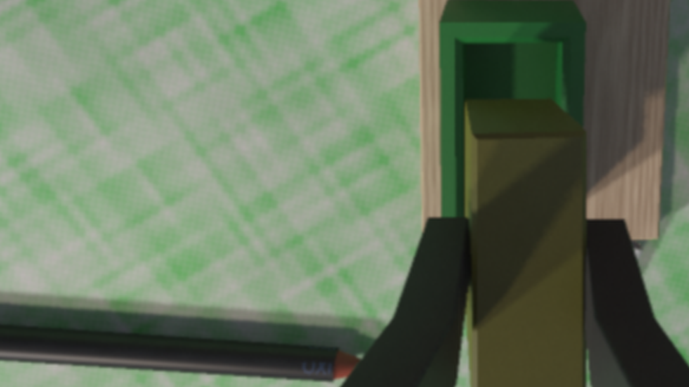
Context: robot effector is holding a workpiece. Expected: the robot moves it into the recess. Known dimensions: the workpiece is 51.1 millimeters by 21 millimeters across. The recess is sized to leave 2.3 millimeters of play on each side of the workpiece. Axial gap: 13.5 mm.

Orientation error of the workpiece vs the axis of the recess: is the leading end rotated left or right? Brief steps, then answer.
Leading end at (508, 202)
30 mm back along its center line: (519, 240)
If it were straight, that would be at (510, 266)
The difference has a component of 10.2 px right
At about 4.84 px/mm, that's 10.2 / 4.84 = 2.1 mm
Its back end leans asin(2.1 / 30) = 4° that way, so its leading end points left
So: left

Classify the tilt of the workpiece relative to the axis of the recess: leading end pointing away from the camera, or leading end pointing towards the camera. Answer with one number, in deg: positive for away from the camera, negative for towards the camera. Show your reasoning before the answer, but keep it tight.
Leading end at (508, 202)
30 mm back along its center line: (519, 240)
If it were straight, that would be at (510, 266)
The difference has a component of 23.9 px towards the camera
At about 4.44 px/mm, that's 23.9 / 4.44 = 5.4 mm
Its back end leans asin(5.4 / 30) = 10° that way, so its leading end points away from the camera
So: 10

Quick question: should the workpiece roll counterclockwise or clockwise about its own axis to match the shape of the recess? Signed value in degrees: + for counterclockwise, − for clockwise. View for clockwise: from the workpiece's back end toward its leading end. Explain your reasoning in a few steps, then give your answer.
Across its leading end, its midline runs from (469, 204) to (546, 201)
Matched to the recess, that would run from (469, 204) to (546, 201)
So it's rolled about 0°
So: 0

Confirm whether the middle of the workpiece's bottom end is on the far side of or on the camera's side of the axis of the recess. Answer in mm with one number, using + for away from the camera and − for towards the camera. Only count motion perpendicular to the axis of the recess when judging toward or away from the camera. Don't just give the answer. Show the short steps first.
Leading end at (508, 202), recess at (512, 148)
Gap along the axis ≈ 13.5 mm
Pushed straight in, it lands at (507, 179)
Its miss has a component of 31.2 px away from the camera
Scale that way ≈ 3.59 px/mm
Offset = 31.2 / 3.59 = 8.7 mm
So: 8.7
